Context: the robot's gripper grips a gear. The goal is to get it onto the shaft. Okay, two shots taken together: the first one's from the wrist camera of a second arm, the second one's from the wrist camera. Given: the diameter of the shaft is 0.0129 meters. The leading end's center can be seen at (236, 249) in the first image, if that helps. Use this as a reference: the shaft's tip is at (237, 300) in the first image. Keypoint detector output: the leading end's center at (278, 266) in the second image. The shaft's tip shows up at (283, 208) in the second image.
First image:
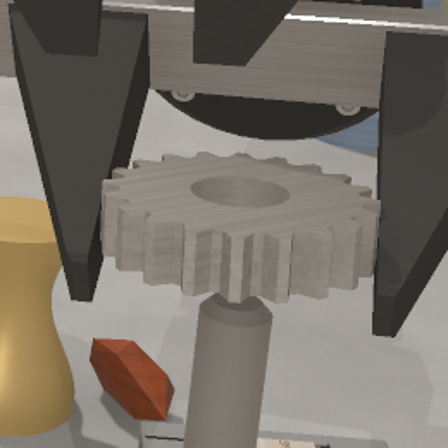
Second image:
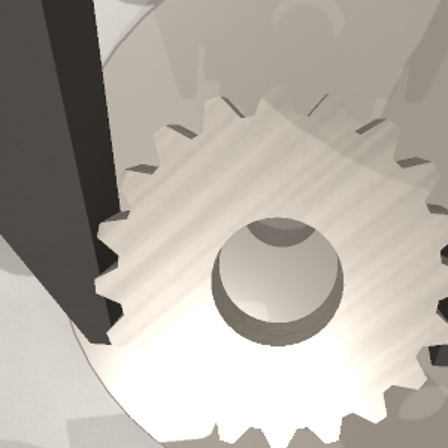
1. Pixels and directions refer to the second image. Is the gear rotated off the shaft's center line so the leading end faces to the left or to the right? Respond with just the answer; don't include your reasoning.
right
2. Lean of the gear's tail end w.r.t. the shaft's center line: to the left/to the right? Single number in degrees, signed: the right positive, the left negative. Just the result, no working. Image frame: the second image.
-3
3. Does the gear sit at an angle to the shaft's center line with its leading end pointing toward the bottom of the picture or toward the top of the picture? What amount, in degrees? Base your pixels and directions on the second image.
0 deg
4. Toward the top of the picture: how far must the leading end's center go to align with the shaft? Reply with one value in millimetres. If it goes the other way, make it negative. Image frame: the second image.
+6
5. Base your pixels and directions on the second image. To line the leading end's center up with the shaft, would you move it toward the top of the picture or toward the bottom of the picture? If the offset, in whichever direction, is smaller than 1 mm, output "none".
up
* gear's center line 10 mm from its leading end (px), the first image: (240, 192)
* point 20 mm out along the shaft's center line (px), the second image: (291, 229)
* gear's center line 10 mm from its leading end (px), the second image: (277, 283)
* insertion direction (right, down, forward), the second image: [0.01, -0.32, 0.95]
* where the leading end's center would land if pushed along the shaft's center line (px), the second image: (275, 249)
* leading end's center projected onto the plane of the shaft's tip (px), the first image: (228, 314)
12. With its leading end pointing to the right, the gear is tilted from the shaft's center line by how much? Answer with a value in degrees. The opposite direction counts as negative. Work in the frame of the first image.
+3
